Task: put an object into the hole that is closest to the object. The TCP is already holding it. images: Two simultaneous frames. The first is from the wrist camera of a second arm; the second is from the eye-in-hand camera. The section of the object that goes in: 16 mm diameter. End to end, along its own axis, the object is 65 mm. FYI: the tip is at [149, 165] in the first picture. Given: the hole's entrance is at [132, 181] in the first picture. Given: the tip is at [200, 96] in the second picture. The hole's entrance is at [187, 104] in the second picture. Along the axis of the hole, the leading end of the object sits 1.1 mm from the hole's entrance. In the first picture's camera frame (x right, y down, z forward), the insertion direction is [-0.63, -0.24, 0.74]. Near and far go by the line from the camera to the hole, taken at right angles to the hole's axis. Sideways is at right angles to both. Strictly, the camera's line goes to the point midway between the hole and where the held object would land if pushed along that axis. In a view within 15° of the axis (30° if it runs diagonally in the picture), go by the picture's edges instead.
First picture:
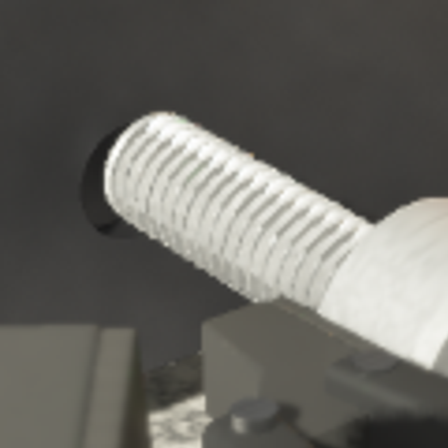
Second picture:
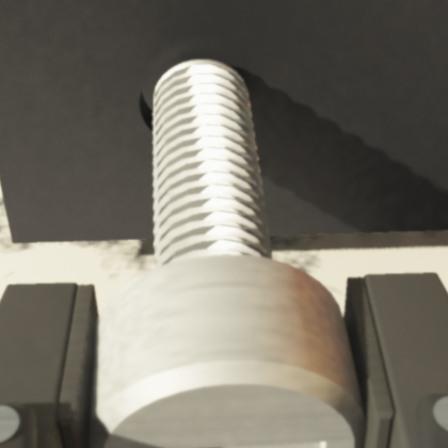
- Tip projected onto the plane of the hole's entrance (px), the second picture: [200, 93]
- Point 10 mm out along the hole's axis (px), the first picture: [175, 201]
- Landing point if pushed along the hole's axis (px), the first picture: [144, 163]
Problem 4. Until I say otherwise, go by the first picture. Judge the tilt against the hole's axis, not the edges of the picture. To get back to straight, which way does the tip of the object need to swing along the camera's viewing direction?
Away from the camera
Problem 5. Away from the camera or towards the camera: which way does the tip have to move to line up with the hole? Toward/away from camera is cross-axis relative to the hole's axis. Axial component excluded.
Towards
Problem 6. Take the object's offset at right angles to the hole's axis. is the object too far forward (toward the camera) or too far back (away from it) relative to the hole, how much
too far back, 0.6 mm
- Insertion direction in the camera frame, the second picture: [0.02, -0.58, 0.82]
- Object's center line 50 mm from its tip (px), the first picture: [407, 320]
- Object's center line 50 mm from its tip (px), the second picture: [219, 342]
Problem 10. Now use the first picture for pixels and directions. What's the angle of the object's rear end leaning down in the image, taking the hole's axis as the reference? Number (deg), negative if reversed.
4
